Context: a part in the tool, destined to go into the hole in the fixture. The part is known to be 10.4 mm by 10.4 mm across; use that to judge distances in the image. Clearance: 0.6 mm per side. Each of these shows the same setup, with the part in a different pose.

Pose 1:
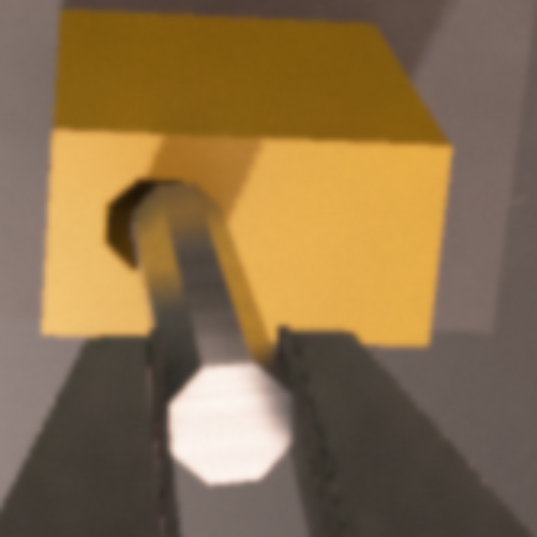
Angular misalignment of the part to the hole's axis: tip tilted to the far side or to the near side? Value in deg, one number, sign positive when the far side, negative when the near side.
5
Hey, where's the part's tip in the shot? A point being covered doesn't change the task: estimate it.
[177, 226]
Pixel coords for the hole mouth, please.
[155, 225]

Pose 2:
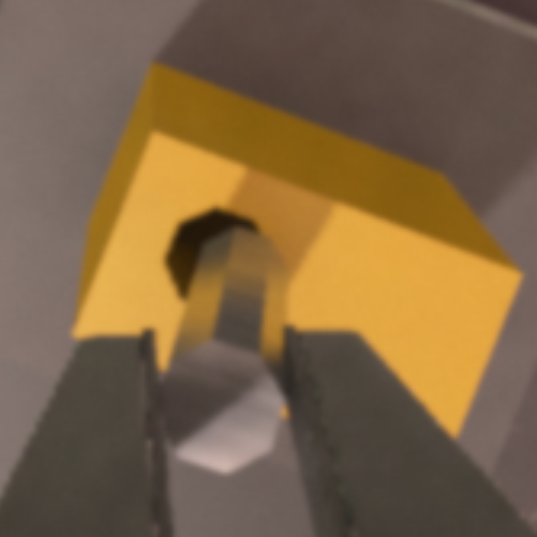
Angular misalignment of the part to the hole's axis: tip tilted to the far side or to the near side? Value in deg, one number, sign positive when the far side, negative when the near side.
6
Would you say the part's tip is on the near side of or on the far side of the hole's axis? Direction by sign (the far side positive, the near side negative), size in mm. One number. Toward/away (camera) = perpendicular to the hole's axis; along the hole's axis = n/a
1.9
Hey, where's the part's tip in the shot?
[241, 274]
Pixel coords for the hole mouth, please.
[217, 259]

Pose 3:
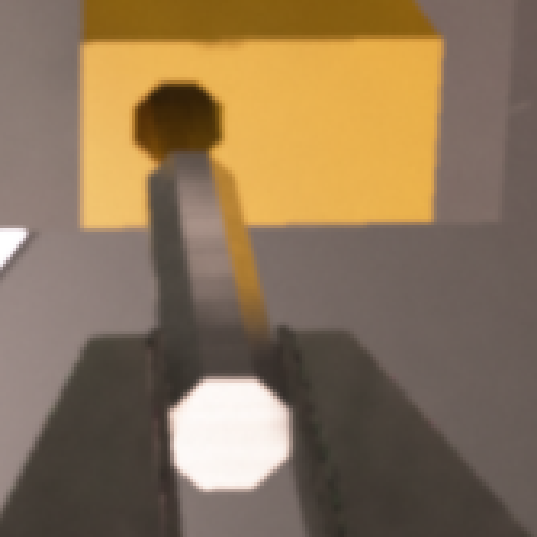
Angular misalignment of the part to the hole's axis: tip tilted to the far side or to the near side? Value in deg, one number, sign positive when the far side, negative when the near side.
0
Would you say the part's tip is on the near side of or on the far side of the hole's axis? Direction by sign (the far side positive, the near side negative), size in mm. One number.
0.0
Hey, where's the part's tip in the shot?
[189, 193]
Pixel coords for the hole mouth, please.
[178, 124]
